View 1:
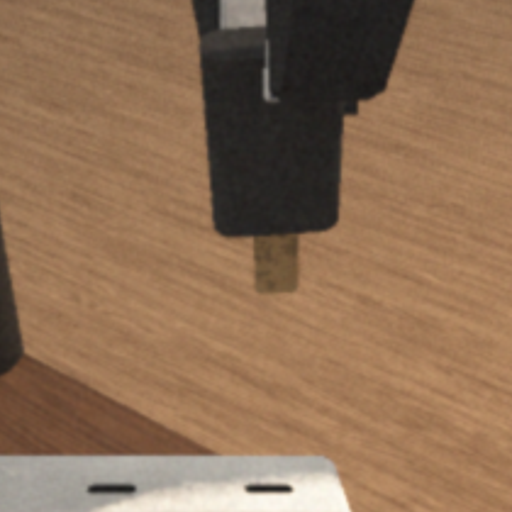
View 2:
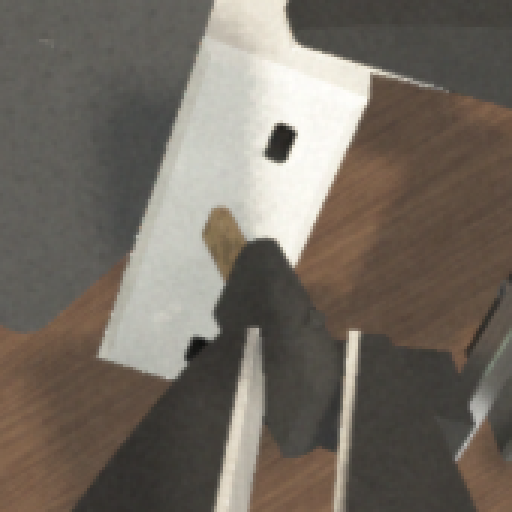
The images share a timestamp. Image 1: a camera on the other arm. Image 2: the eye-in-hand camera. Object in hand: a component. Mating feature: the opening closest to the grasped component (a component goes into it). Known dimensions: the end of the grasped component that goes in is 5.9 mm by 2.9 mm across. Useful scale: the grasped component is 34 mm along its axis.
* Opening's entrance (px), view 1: (268, 489)
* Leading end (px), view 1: (276, 286)
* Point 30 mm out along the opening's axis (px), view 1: (275, 273)
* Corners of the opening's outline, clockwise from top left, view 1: (246, 484), (290, 484), (292, 493), (247, 493)
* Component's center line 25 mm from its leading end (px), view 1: (274, 120)
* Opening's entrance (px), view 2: (280, 143)
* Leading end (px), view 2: (214, 222)
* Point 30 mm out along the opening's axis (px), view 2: (259, 255)
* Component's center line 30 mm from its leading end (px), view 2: (303, 390)
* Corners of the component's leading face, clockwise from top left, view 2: (211, 206), (230, 206), (217, 237), (198, 238)
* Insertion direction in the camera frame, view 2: [0.04, -0.66, 0.75]
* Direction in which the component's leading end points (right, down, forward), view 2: [-0.43, -0.77, 0.47]
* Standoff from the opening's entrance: 27.1 mm
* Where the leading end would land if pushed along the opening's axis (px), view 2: (238, 123)
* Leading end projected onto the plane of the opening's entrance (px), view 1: (271, 471)

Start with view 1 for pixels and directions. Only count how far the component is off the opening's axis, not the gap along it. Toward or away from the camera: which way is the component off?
Away from the camera

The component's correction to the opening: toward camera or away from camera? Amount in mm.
Toward camera, 7.0 mm.

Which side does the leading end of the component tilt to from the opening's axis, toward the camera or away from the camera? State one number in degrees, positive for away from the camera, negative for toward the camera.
32

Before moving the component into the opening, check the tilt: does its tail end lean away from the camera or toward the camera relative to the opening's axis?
Toward

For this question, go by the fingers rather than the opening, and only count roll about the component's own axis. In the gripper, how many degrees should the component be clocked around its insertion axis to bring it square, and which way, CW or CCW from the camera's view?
26° CCW

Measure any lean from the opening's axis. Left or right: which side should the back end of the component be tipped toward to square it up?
Right

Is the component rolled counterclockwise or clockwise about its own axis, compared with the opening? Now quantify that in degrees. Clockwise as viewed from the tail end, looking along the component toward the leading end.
0 degrees

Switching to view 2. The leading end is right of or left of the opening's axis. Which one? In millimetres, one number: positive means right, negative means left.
-6.8
